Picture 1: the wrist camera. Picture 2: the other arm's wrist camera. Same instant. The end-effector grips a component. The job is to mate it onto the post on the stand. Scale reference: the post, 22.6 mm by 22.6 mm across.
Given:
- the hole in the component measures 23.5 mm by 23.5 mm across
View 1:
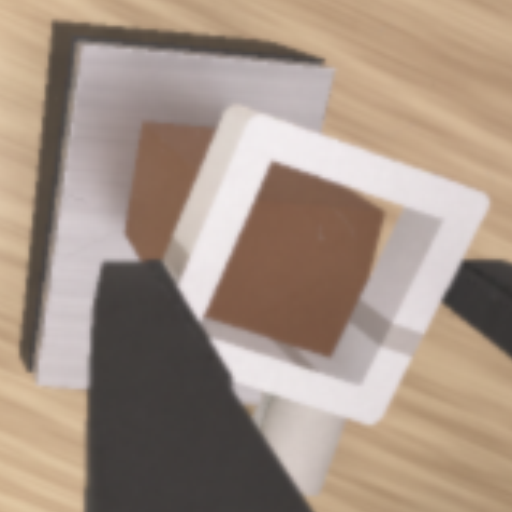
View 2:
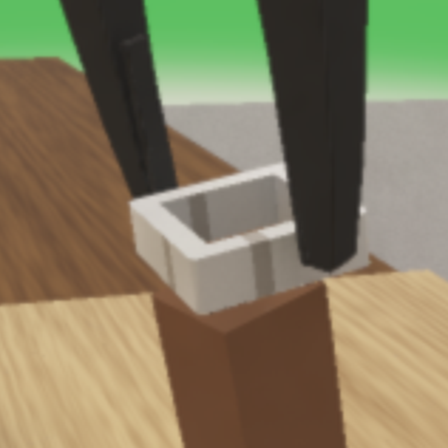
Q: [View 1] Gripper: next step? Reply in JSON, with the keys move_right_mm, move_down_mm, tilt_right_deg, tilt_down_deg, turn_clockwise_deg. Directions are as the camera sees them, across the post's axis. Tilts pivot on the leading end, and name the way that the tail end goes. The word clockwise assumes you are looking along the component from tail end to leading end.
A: {"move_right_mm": 1.5, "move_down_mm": 5.0, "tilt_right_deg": -1, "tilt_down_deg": 2, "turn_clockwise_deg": -13}
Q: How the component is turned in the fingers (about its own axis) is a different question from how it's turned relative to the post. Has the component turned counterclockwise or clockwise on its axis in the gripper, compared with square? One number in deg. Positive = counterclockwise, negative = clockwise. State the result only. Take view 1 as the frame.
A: -19
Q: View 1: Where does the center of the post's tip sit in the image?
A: [287, 282]
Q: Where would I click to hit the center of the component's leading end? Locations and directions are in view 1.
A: [289, 256]
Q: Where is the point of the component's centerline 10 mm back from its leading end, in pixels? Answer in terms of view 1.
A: [317, 276]
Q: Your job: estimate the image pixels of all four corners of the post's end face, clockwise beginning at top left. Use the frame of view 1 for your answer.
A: [223, 197], [385, 211], [347, 362], [194, 349]
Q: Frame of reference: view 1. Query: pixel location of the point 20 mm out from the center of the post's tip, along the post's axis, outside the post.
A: [341, 336]
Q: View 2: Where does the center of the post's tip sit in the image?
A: [237, 289]
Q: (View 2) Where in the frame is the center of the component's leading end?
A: [248, 258]
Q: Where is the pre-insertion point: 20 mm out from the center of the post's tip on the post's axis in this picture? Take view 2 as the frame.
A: [220, 185]
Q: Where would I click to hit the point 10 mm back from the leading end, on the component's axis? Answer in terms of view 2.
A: [243, 207]
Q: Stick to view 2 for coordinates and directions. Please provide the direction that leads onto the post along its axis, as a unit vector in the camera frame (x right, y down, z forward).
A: [0.13, 0.90, 0.43]
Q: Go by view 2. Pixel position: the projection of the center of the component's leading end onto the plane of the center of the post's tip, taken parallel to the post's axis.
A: [251, 276]
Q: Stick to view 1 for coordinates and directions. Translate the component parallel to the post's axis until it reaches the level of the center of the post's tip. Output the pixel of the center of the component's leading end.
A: [281, 248]
